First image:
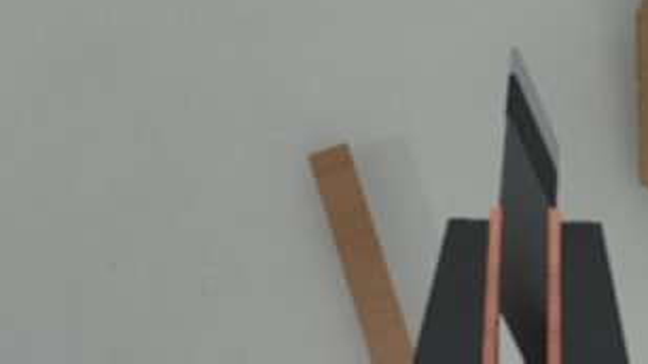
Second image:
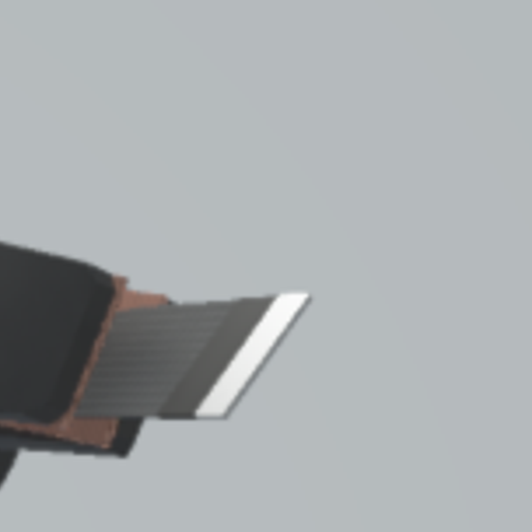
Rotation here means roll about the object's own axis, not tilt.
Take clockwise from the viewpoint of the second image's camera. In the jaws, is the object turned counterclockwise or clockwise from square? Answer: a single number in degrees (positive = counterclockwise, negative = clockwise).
-19

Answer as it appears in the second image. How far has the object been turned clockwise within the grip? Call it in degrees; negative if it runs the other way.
19

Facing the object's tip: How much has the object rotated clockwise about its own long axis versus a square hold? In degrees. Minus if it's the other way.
19
